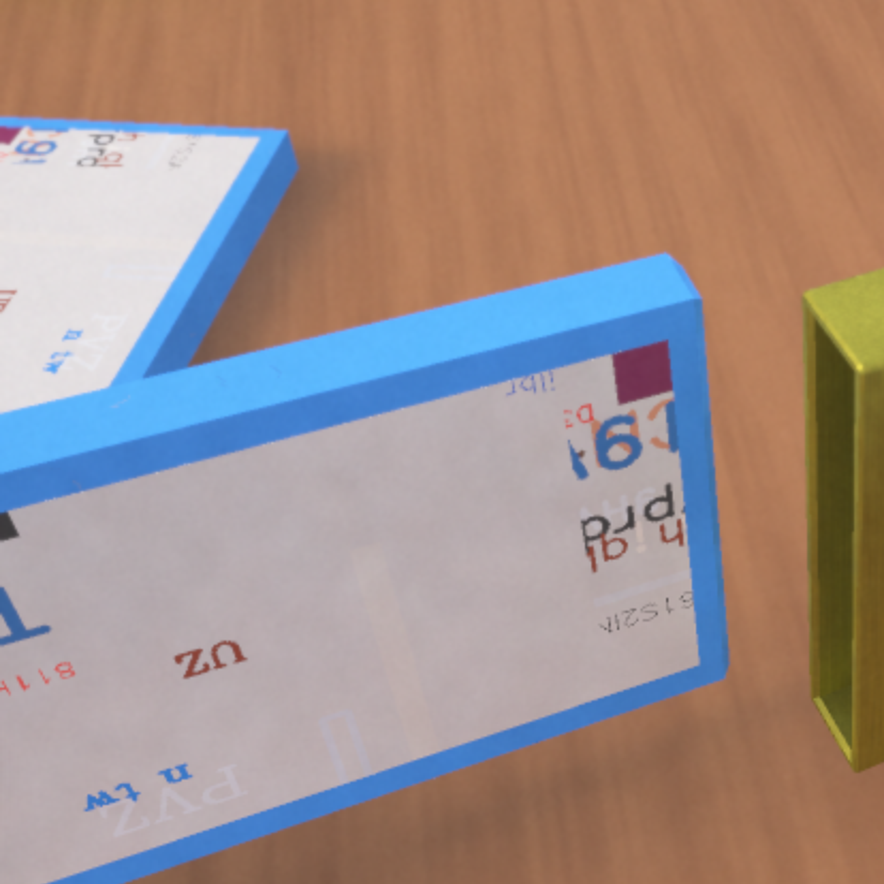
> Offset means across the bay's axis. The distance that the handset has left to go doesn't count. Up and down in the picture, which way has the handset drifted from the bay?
Up
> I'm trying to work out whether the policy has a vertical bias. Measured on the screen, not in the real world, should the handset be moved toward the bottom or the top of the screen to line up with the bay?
Bottom
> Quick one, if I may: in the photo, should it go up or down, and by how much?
Down, 14.6 mm
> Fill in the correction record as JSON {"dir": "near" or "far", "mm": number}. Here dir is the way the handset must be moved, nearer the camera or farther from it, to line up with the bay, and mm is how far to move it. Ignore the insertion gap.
{"dir": "near", "mm": 19.1}
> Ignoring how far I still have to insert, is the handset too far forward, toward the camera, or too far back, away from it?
It's too far back.
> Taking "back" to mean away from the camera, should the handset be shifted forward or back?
forward
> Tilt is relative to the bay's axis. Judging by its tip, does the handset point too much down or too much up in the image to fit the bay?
down
